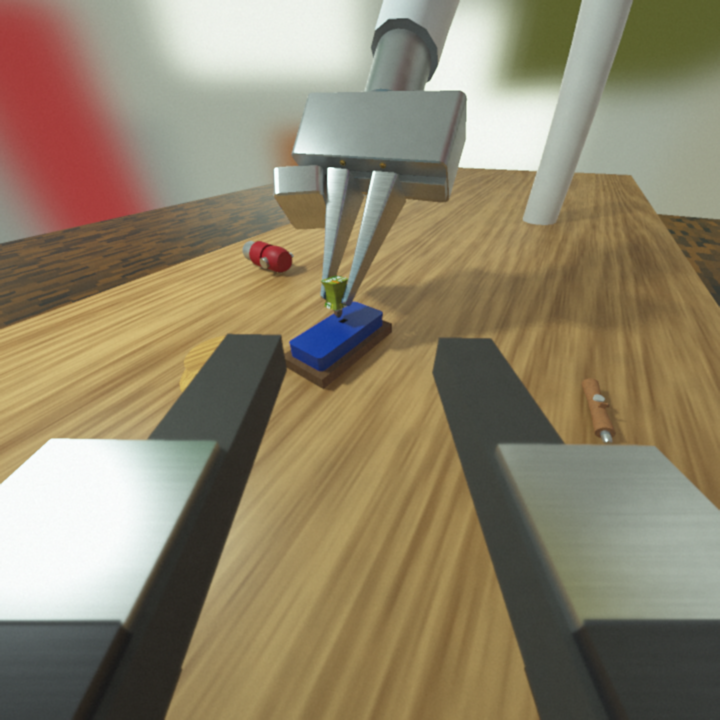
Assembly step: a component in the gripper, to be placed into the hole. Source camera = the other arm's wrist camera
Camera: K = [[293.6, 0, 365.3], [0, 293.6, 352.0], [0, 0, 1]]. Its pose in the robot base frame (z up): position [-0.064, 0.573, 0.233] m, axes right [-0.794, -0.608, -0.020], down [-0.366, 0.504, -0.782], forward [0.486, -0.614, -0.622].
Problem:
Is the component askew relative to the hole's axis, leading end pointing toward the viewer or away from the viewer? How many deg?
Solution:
toward, 7 degrees
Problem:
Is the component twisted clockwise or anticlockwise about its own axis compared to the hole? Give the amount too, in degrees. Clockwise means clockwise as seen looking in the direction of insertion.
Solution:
Unclear from this view: somewhere between 35 degrees clockwise and 26 degrees anticlockwise. I'd look again from closer, or from another side.
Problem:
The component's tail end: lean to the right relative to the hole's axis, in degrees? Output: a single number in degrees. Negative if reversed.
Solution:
-2
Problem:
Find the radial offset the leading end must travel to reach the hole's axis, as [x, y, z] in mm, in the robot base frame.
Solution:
[-3.4, -1.6, 0.0]
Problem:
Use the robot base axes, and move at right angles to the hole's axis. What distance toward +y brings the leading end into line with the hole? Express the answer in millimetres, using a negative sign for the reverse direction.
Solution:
-1.6
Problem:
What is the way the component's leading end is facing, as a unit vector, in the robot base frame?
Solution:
[-0.11, 0.07, -0.99]
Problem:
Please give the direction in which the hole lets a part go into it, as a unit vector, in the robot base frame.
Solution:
[0.00, 0.00, -1.00]
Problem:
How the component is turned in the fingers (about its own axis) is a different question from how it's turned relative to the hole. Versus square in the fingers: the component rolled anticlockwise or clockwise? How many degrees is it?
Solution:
Can't tell exactly from this view: probably between 34 degrees clockwise and 27 degrees anticlockwise. A closer look or another angle would help.
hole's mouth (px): (343, 320)
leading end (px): (338, 317)
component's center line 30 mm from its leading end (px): (334, 283)
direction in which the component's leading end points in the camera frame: [0.06, 0.85, 0.52]
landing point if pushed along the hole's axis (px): (339, 320)
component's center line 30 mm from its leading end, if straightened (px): (336, 285)
